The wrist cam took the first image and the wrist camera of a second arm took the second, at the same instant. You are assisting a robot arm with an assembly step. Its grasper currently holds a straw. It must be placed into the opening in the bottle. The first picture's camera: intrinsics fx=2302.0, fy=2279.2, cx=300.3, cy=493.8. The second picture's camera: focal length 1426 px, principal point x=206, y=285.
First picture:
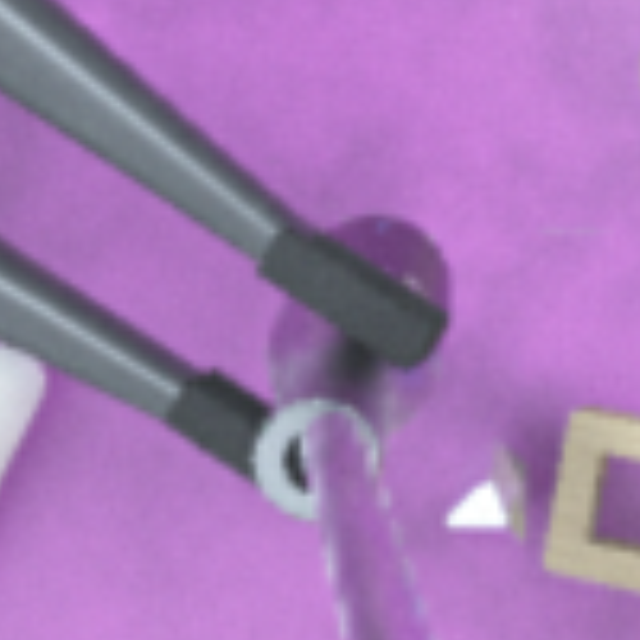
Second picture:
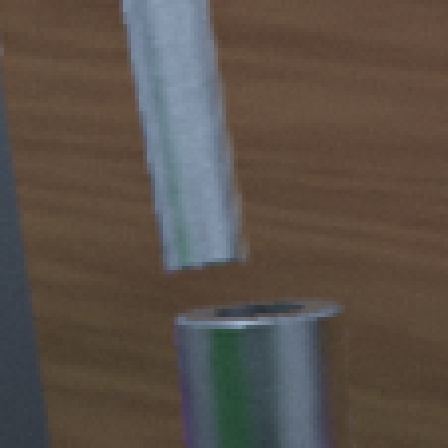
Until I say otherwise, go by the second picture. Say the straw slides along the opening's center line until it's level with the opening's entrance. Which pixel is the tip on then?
x=211, y=313
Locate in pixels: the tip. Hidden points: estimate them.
x=208, y=263
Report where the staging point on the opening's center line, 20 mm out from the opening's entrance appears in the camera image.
x=242, y=93
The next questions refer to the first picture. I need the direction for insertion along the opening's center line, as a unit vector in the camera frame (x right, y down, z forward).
[0.10, -0.28, 0.95]
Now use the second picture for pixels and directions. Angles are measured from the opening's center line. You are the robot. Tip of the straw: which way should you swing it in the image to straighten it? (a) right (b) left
b
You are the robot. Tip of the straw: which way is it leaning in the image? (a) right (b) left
a
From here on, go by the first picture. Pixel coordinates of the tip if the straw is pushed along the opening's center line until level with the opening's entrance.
x=336, y=434
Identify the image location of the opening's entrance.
x=317, y=462
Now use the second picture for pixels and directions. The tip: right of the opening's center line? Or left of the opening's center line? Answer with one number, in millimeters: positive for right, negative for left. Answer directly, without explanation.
-4
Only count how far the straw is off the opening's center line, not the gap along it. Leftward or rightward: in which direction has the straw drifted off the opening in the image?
Leftward
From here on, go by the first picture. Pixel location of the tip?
x=333, y=444
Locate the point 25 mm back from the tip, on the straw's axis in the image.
x=349, y=500
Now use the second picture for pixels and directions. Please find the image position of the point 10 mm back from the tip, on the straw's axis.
x=191, y=157
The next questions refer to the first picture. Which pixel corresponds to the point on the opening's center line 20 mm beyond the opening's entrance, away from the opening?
x=301, y=509
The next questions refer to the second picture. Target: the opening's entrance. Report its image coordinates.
x=259, y=310
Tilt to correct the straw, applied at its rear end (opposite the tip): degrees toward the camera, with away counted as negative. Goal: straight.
7°
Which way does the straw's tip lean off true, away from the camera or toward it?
Toward
